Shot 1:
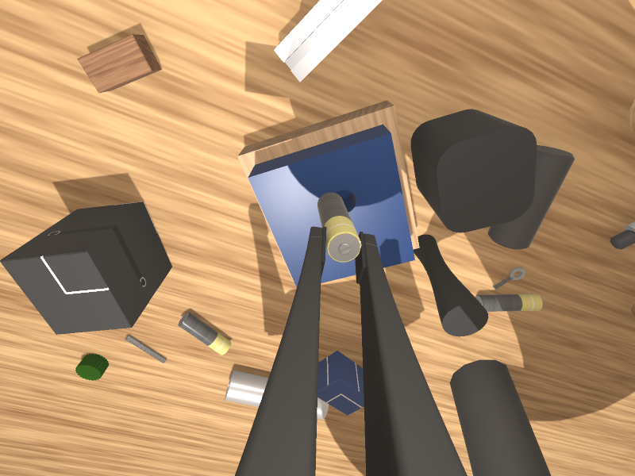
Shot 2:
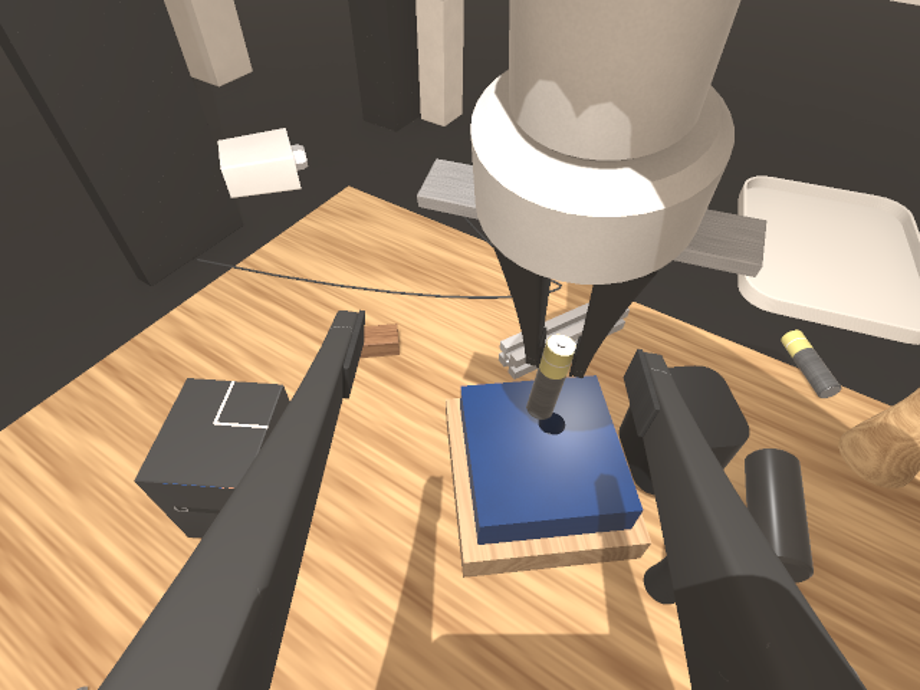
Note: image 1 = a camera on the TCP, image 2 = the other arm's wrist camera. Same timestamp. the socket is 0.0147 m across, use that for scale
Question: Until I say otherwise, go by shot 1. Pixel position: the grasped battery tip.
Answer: (330, 204)
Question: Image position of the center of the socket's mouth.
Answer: (343, 202)
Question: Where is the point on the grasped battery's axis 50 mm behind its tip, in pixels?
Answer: (344, 247)
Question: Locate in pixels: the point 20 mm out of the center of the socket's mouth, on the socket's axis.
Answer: (346, 217)
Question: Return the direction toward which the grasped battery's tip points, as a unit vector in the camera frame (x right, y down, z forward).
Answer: [-0.08, -0.45, 0.89]
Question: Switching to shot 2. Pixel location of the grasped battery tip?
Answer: (539, 409)
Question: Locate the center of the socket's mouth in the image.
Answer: (551, 423)
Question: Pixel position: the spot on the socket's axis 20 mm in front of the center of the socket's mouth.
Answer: (557, 402)
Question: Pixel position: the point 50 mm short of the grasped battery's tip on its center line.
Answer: (561, 344)
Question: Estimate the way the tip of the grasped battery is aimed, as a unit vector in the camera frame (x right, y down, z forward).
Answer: [-0.10, 0.69, 0.72]
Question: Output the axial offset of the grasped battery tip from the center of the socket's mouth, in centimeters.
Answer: 0.81 cm
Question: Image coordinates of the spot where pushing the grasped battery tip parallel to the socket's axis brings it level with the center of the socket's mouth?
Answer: (537, 417)
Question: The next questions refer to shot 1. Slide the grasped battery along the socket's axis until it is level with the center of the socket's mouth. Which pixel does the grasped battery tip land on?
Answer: (329, 198)
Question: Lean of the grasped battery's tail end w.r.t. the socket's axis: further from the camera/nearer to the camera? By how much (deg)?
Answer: nearer, 3°
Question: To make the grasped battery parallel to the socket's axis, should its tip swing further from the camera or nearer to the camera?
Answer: nearer
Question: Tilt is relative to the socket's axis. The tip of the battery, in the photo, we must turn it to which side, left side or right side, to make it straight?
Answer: right
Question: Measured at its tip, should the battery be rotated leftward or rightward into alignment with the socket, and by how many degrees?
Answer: Rightward, 5°
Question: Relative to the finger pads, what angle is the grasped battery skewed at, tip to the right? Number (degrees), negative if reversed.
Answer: -5
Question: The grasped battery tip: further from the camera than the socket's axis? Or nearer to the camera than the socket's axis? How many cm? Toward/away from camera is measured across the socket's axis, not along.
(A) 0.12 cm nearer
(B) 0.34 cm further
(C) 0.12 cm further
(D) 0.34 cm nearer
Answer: D
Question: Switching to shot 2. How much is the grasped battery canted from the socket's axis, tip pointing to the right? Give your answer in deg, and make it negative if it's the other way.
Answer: -4
